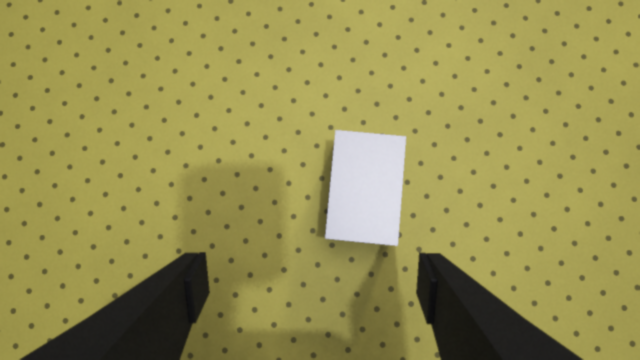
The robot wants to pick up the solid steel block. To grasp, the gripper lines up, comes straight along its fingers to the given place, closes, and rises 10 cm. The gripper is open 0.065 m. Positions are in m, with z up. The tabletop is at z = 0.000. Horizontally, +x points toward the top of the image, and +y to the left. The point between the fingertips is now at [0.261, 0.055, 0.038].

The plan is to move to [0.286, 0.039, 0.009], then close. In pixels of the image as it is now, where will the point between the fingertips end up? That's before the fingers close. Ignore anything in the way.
[358, 198]

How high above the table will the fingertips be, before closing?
0.009 m

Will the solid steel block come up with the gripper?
Yes.

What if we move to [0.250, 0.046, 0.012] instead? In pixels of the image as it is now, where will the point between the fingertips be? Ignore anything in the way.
[340, 295]

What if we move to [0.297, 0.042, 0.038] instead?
[353, 158]

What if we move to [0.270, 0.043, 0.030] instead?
[349, 243]

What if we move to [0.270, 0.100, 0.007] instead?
[200, 241]

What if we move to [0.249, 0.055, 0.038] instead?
[312, 312]
